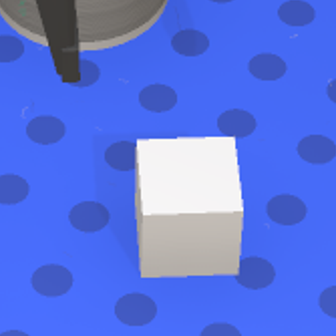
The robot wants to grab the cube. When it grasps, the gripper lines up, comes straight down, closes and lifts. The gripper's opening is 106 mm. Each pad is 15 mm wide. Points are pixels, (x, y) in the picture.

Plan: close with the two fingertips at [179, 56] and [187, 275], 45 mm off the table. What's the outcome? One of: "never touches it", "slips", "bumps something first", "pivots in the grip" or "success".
never touches it
